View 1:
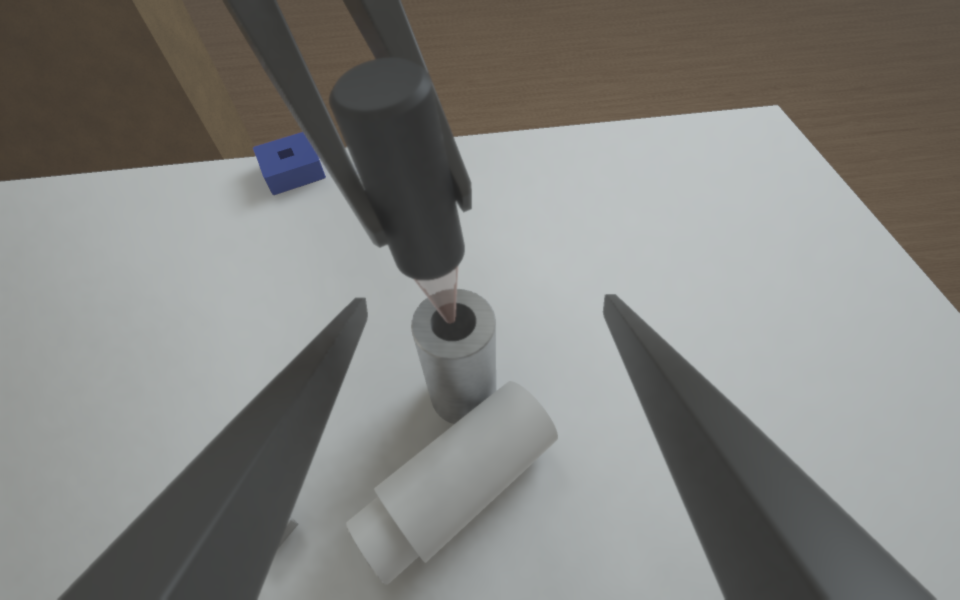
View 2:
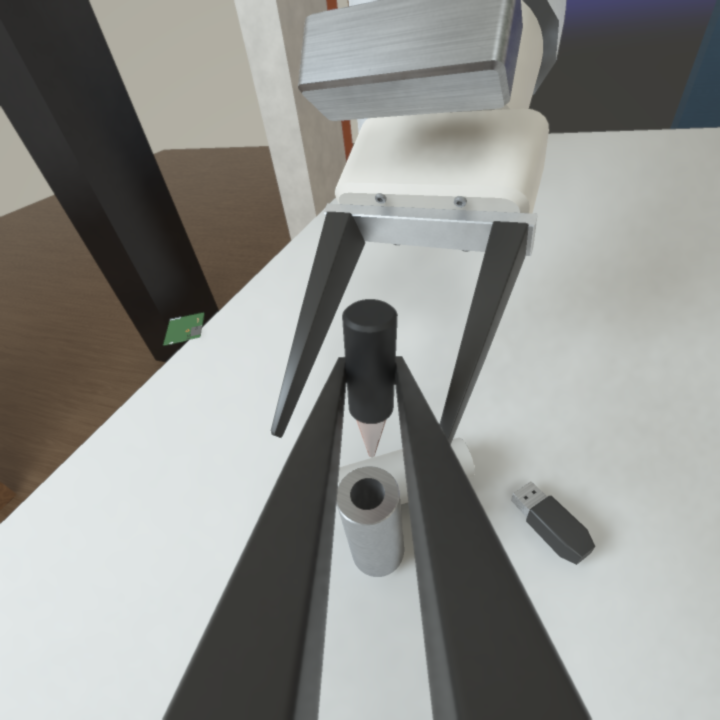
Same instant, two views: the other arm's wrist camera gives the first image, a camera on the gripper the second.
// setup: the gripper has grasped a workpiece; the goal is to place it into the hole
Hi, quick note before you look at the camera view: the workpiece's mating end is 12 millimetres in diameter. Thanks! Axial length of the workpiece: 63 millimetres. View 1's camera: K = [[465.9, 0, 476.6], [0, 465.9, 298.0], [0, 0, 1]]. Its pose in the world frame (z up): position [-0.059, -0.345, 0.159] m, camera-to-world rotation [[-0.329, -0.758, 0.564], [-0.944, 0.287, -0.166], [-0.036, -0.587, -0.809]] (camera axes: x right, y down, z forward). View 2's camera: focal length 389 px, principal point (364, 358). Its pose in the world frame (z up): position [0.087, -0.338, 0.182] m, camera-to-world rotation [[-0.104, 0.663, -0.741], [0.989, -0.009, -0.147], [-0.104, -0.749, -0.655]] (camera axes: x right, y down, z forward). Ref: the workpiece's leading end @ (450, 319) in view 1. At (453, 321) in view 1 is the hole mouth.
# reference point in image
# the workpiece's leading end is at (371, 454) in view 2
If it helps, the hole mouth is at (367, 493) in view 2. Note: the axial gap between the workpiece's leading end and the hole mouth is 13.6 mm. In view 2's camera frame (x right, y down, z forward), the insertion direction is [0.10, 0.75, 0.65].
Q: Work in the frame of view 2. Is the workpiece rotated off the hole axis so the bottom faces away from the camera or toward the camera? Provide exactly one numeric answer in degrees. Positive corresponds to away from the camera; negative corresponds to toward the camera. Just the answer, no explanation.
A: 0.8
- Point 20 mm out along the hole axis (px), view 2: (361, 462)
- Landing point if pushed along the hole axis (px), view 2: (374, 475)
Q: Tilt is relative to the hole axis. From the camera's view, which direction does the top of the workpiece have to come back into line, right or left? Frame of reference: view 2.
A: Left
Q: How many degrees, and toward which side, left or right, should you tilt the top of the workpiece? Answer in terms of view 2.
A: 4.7 degrees, left
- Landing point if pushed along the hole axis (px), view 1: (454, 346)
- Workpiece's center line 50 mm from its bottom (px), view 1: (400, 157)
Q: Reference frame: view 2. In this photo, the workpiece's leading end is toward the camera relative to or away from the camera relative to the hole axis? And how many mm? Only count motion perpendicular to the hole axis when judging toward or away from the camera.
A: Away, 7 mm
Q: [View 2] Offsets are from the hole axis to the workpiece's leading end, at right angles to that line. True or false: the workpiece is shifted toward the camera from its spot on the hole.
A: False
